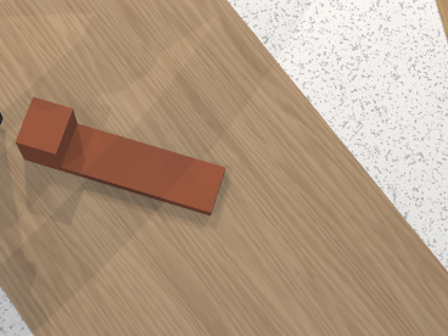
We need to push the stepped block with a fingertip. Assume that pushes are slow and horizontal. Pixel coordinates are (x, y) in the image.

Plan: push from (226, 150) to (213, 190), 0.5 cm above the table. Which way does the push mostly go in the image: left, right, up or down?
down

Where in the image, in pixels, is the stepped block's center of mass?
(93, 151)

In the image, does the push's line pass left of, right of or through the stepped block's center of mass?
Right of it

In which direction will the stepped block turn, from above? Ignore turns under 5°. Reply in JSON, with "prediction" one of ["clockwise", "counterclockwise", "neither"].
{"prediction": "clockwise"}
